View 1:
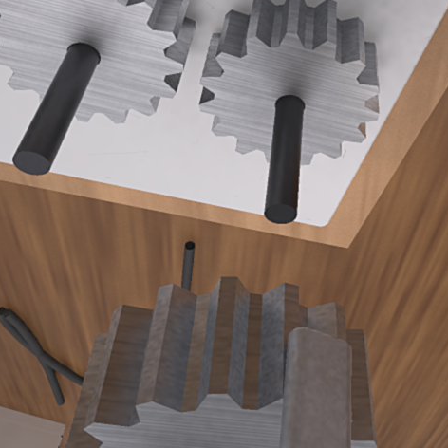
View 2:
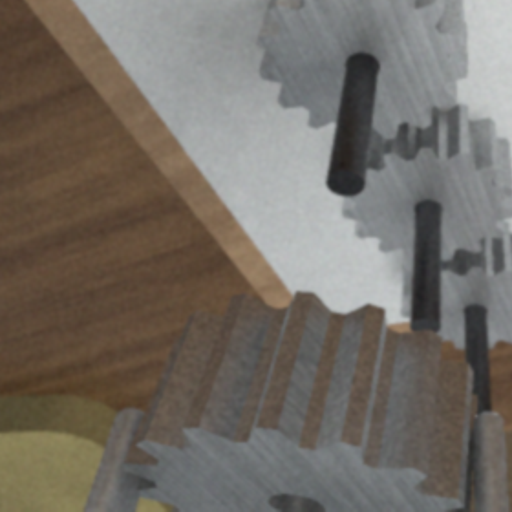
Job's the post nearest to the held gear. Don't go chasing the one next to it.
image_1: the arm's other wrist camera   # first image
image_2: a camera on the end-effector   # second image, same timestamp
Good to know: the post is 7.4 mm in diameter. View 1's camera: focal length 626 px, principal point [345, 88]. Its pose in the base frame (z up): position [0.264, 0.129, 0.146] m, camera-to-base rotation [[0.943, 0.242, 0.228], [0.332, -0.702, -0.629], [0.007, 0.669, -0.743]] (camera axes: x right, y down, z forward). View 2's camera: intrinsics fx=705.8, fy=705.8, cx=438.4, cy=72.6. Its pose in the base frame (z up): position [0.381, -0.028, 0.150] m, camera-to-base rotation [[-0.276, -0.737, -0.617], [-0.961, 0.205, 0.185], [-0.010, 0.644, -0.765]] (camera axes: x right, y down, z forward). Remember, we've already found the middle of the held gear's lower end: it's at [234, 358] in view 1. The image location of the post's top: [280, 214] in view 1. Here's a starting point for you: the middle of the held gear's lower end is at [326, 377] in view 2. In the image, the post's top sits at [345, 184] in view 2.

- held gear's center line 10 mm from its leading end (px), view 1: [229, 416]
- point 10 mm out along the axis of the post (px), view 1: [277, 253]
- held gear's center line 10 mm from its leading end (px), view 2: [310, 444]
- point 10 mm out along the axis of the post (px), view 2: [339, 227]
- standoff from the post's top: 0.034 m
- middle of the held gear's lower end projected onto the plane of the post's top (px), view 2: [349, 207]
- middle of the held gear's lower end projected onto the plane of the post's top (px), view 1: [253, 204]
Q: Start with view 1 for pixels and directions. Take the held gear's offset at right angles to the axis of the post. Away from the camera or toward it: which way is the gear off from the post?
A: toward
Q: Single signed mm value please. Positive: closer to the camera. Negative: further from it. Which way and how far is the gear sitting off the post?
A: 3
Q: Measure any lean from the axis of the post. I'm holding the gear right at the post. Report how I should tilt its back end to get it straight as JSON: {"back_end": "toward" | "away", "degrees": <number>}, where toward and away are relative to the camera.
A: {"back_end": "away", "degrees": 5}
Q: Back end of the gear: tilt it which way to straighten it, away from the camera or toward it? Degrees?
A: Away from the camera, 5°
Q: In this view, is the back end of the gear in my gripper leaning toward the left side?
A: No
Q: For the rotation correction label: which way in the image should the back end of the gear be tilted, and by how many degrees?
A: Left, 3°
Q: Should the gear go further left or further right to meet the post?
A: right
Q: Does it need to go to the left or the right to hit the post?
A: right
